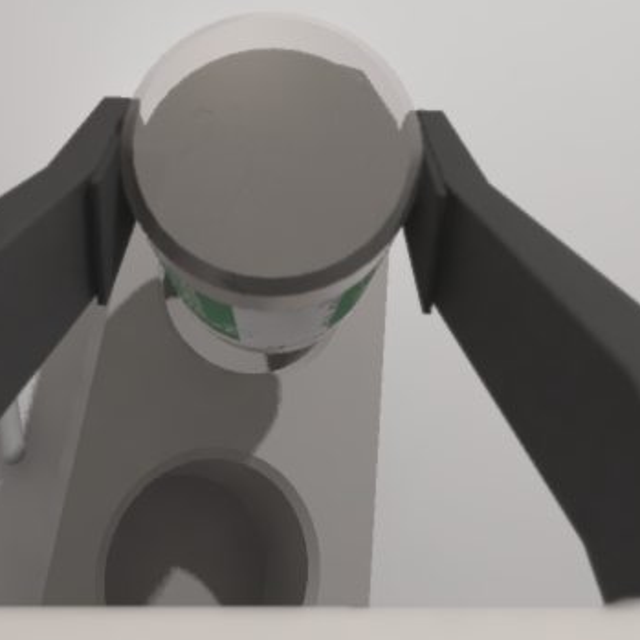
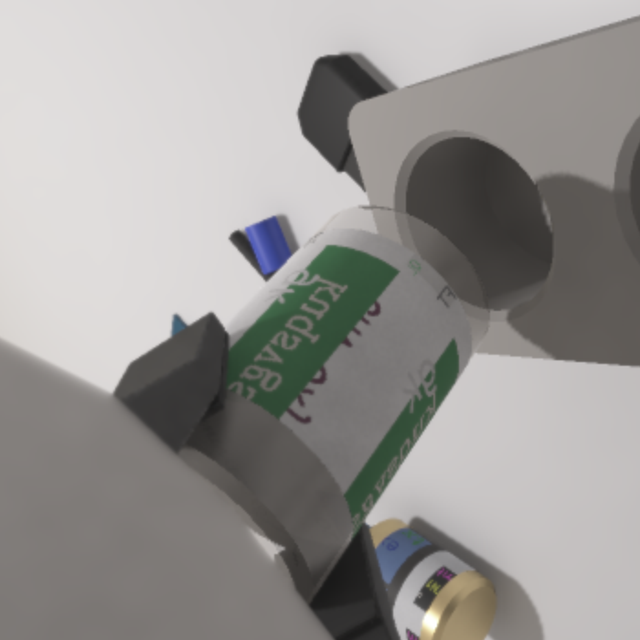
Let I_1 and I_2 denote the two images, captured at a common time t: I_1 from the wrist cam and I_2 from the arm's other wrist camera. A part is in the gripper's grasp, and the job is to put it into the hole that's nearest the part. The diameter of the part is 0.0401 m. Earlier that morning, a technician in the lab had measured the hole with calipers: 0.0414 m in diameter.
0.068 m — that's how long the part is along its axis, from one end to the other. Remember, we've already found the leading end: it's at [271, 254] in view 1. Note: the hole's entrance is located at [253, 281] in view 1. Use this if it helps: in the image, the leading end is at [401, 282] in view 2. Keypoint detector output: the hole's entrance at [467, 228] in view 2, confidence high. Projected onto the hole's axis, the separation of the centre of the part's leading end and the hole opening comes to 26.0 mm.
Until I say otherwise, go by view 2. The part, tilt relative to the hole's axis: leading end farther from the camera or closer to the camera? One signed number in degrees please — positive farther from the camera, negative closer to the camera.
5
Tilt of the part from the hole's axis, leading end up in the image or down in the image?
up
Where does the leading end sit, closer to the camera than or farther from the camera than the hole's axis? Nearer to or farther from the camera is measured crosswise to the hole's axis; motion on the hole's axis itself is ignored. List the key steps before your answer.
View 2: leading end at [401, 282], hole at [467, 228]
View 1: leading end at [271, 254], hole at [253, 281]
Let g be the gap along the axis, d the offset away from view 2's camera, and s the offset downward in view 2
s ≈ 4.1 mm
In view 2 it looks 16.8 mm out along the axis: 0.7 g + 0.71 d - 0.01 s = 16.8
In view 1 it looks -1.1 mm across the axis (right is positive): -0.76 d - 0.65 s = -1.1
Solving: g = 26.1 mm, d = -2.1 mm
So: closer
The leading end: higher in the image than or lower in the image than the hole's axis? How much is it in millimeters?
lower, 4.1 mm
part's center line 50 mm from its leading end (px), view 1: [272, 181]
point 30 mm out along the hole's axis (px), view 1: [294, 237]
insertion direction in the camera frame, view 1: [-0.36, 0.45, 0.82]
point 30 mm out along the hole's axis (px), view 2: [373, 274]
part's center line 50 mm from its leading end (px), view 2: [264, 452]
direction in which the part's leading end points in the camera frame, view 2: [0.58, -0.57, 0.59]
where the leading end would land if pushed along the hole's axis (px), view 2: [482, 241]
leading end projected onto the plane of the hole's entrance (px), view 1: [238, 291]
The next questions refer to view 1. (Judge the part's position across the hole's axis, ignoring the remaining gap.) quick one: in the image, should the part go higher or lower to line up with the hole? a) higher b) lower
a
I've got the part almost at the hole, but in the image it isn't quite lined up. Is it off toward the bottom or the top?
bottom
